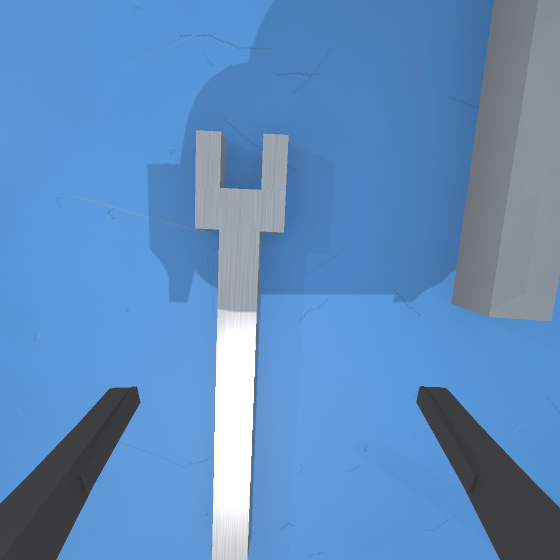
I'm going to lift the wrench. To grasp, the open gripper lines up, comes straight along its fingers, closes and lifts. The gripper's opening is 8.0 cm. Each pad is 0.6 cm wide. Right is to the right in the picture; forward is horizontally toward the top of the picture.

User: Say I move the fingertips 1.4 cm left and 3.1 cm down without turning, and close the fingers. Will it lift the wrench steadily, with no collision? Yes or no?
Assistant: Yes
